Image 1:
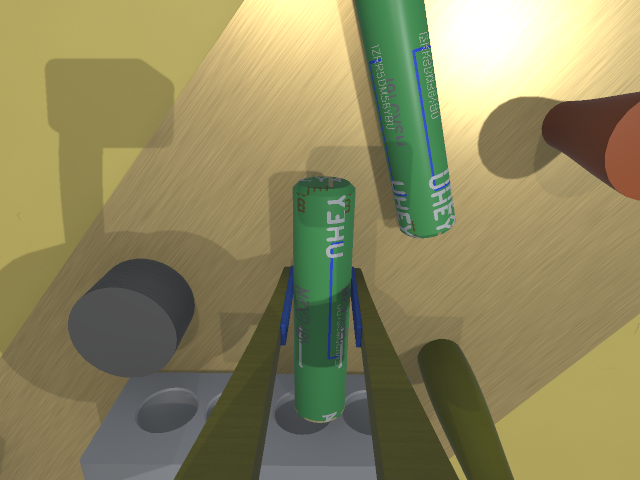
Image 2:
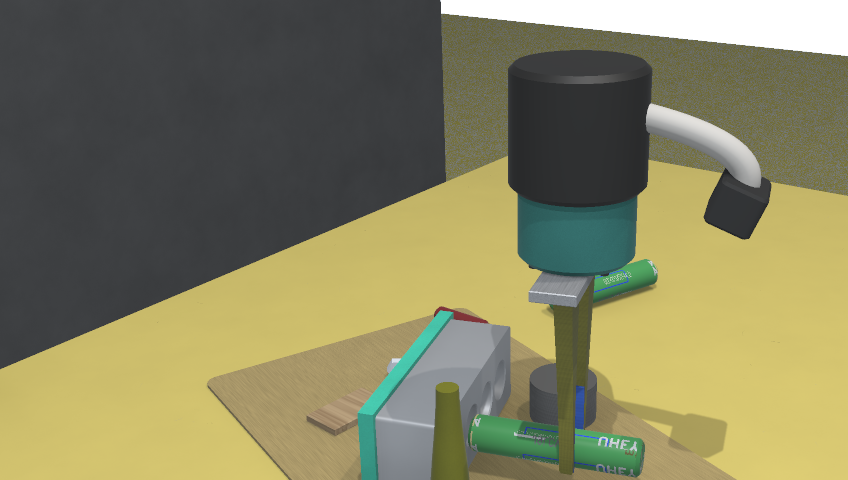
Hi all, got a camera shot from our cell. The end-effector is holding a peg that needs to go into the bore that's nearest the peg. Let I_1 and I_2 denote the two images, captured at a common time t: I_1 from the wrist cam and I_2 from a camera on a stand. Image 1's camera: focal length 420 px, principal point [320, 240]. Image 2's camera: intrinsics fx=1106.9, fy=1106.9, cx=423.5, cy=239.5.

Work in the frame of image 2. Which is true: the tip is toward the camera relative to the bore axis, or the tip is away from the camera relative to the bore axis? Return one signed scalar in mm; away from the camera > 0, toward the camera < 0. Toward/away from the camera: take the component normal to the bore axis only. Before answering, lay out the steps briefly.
Image 2: tip at [472, 431], bore at [472, 425]
Image 1: tip at [319, 406], bore at [303, 410]
Let g be the gap along the axis, d the offset away from image 2's camera, and s the offset downward in image 2
s ≈ 3.4 mm
In image 2 it looks 0.7 mm out along the axis: 0.96 g + 0.27 d = 0.7
In image 1 it looks 6.9 mm across the axis (right is positive): -0.83 d + 0.56 s = 6.9
Solving: g = 2.4 mm, d = -6.0 mm
Final answer: -6.0
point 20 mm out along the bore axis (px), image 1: [303, 372]
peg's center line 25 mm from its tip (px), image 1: [320, 358]
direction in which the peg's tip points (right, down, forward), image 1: [-0.02, 0.93, 0.38]
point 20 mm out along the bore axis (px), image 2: [505, 430]
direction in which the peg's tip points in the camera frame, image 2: [-0.94, -0.09, 0.33]
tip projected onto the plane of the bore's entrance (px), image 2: [468, 431]
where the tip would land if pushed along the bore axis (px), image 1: [319, 411]

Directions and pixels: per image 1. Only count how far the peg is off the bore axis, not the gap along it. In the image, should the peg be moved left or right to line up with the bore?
Left
